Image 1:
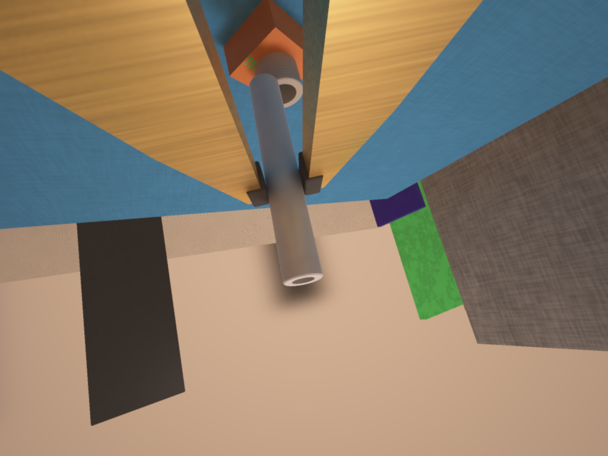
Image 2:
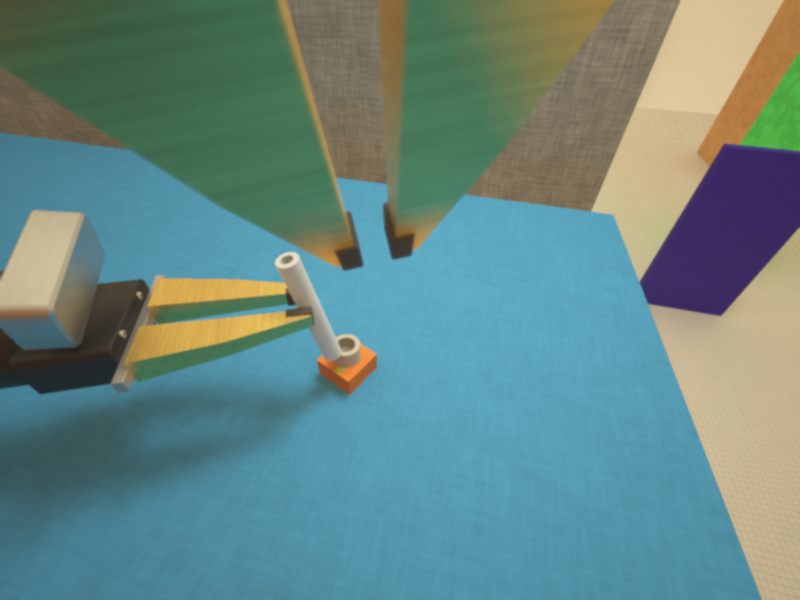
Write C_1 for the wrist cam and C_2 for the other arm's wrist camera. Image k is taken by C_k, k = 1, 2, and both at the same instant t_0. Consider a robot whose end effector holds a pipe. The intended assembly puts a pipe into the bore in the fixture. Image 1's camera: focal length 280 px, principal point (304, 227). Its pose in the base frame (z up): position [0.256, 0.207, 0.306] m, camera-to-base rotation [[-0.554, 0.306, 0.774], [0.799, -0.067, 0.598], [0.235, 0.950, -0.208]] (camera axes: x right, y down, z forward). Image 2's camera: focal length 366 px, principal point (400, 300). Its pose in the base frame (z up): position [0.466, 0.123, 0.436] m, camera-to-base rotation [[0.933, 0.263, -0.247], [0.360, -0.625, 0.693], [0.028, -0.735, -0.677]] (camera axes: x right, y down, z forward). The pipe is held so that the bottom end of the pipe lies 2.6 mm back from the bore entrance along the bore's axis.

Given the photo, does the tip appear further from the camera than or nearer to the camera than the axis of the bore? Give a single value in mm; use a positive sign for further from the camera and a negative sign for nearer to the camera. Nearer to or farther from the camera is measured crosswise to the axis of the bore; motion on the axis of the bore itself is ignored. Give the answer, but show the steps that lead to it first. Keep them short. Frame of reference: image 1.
Image 1: tip at (264, 86), bore at (282, 94)
Image 2: tip at (332, 353), bore at (345, 344)
Let g be the gap along the axis, d the offset away from image 1's camera, and s the offset to the right in image 1
s ≈ -8.1 mm
In image 1 it looks -5.6 mm out along the axis: 0.79 g + 0.61 d + 0.02 s = -5.6
In image 2 it looks -11.3 mm across the axis (right is positive): 0.99 d - 0.11 s = -11.3
Solving: g = 2.6 mm, d = -12.3 mm
Answer: -12.3
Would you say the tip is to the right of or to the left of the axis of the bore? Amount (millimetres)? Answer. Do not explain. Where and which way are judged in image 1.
Left, 8.1 mm
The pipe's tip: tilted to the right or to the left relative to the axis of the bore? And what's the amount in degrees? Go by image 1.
Right, 1 degree
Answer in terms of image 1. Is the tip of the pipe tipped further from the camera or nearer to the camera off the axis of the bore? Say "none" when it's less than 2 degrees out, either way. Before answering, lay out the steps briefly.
If it were straight, the pipe would be seen about 50° from end-on
It's seen about 40° from end-on
Its tail end leans 50 - 40 = 10° nearer to the camera, so its tip points further from the camera
Answer: Further
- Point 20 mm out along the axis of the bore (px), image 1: (290, 126)
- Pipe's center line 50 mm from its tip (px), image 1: (280, 169)
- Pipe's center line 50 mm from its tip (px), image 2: (312, 312)
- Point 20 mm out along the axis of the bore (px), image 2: (343, 328)
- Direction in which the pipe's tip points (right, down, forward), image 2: [0.14, 0.67, 0.72]
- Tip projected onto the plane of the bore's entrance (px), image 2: (332, 355)
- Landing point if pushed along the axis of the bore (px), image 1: (263, 82)
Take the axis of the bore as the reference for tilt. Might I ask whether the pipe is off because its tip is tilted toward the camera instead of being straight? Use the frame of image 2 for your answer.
No
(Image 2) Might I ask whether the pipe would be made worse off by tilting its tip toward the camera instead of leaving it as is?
No
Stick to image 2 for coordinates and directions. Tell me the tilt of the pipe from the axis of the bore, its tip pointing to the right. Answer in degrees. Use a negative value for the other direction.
11
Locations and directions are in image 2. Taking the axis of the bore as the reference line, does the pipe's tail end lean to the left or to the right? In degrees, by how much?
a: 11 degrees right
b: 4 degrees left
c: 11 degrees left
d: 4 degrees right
c
